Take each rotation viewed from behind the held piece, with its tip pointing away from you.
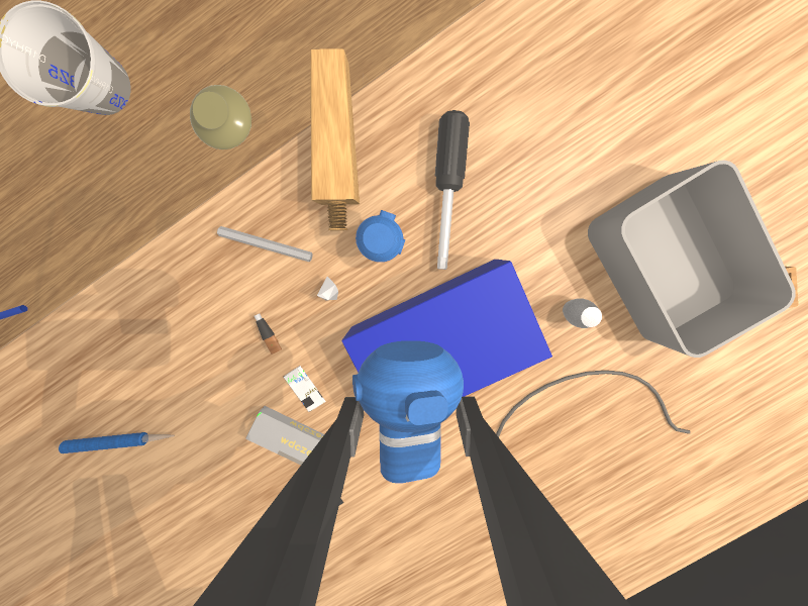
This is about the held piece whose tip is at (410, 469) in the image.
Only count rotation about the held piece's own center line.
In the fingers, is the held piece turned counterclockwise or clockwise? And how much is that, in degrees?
counterclockwise, 15 degrees
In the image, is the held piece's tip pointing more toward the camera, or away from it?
away
